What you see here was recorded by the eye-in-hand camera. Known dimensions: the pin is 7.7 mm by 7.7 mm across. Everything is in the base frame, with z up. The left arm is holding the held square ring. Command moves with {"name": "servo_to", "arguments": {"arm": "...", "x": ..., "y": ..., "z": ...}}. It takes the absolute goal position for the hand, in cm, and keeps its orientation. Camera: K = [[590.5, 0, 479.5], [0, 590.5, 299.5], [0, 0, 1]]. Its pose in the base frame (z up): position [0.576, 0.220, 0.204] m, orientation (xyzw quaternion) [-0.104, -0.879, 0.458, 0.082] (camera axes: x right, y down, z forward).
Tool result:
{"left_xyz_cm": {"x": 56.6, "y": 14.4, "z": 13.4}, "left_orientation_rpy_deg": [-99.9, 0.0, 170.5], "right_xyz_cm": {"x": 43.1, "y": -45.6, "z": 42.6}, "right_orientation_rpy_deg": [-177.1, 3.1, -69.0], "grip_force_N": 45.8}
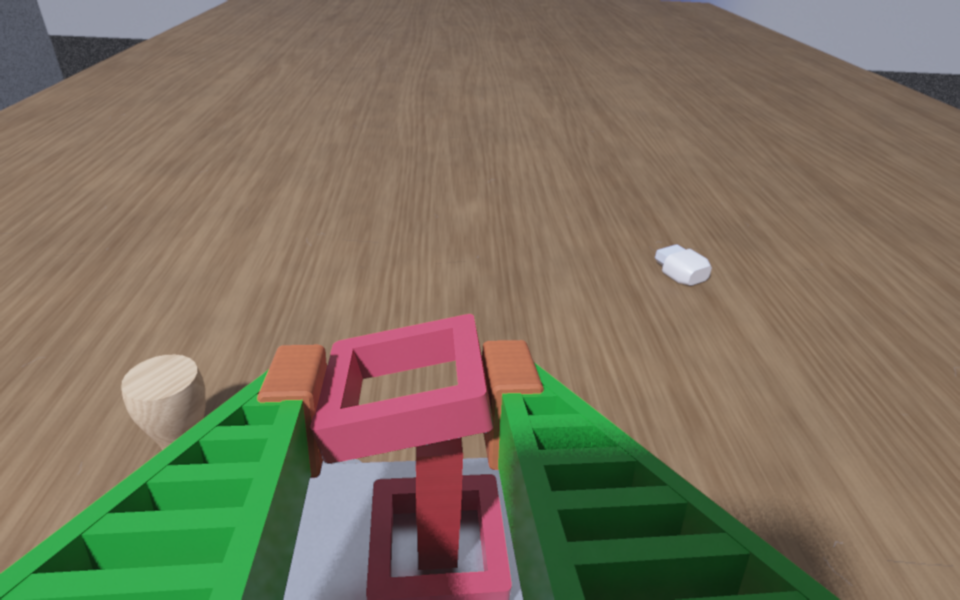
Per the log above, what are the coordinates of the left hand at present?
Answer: {"x": 56.6, "y": 14.4, "z": 13.4}
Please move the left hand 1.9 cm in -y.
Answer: {"name": "servo_to", "arguments": {"arm": "left", "x": 56.6, "y": 12.5, "z": 13.4}}
